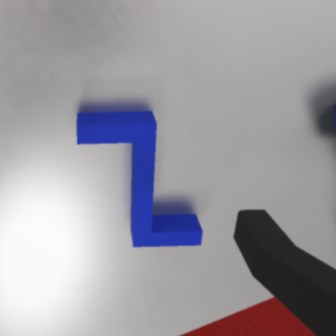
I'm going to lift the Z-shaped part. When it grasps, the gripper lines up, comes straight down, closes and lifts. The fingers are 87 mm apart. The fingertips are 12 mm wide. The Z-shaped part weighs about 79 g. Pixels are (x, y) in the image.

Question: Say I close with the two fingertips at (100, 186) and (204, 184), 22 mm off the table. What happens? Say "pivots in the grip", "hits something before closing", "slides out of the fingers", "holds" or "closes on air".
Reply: holds
